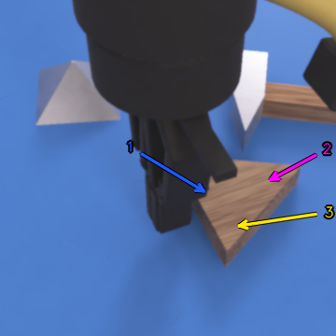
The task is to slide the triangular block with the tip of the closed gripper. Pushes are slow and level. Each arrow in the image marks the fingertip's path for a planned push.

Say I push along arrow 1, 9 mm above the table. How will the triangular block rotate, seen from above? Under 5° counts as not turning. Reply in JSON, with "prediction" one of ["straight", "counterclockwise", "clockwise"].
{"prediction": "clockwise"}
